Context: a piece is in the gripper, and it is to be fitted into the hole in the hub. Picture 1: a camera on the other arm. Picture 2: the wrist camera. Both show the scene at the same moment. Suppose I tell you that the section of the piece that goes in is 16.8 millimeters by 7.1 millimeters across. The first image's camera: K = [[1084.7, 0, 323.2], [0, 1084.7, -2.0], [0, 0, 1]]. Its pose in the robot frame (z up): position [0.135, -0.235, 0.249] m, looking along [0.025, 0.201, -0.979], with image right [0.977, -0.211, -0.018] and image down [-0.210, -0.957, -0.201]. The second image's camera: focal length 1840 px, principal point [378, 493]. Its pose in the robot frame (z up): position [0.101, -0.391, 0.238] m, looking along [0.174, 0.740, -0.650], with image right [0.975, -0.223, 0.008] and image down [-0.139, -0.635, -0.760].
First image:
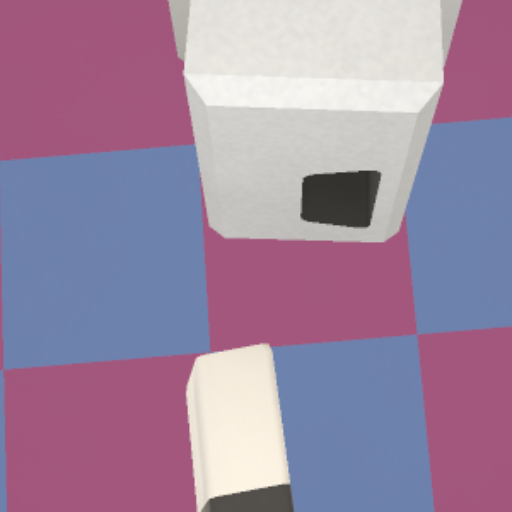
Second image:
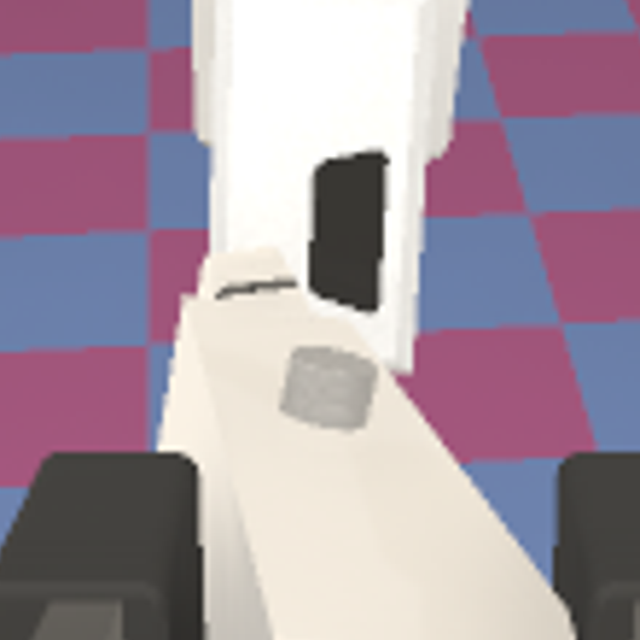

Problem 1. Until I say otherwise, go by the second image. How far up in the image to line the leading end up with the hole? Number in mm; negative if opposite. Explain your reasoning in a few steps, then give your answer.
Leading end at [228, 325], hole at [347, 231]
Gap along the axis ≈ 15.8 mm
Pushed straight in, it lands at [240, 281]
Its miss has a component of 50.0 px down in the image
Scale that way ≈ 9.53 px/mm
Offset = 50.0 / 9.53 = 5.2 mm
Final answer: +5.2
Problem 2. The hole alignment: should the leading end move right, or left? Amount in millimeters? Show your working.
Leading end at [228, 325], hole at [347, 231]
Gap along the axis ≈ 15.8 mm
Pushed straight in, it lands at [240, 281]
Its miss has a component of 108.0 px left
Scale that way ≈ 9.68 px/mm
Offset = 108.0 / 9.68 = 11.2 mm
Final answer: Right, 11.2 mm
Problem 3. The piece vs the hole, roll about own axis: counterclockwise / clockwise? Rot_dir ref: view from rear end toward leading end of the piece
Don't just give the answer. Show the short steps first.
Across its leading end, its midline runs from [193, 320] to [263, 330]
Matched to the hole, that would run from [193, 325] to [263, 325]
So it's rolled about 9° clockwise
Final answer: Clockwise
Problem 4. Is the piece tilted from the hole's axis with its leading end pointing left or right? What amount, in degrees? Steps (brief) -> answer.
Leading end at [228, 325]
50 mm back along its center line: [303, 526]
If it were straight, that would be at [175, 530]
The difference has a component of 127.7 px right
At about 14.1 px/mm, that's 127.7 / 14.1 = 9.1 mm
Its rear end leans asin(9.1 / 50) = 10° that way, so its leading end points left
Final answer: Left, 10°
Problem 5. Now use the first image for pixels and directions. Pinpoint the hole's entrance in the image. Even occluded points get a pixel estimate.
[338, 200]
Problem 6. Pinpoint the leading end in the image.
[225, 367]
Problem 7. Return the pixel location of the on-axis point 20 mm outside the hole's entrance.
[335, 404]
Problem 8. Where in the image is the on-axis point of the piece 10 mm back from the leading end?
[237, 474]
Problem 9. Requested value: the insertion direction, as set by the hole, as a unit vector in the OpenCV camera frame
[0.02, -0.86, 0.50]
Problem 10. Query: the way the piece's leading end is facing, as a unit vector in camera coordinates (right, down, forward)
[-0.16, -0.85, 0.50]
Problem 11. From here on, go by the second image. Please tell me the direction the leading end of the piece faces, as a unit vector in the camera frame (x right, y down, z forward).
[-0.18, -0.37, 0.91]
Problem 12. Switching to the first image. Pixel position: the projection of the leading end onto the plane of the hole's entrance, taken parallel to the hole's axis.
[235, 215]
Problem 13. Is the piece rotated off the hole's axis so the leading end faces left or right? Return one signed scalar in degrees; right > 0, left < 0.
-10
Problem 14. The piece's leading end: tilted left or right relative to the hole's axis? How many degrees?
Left, 10°
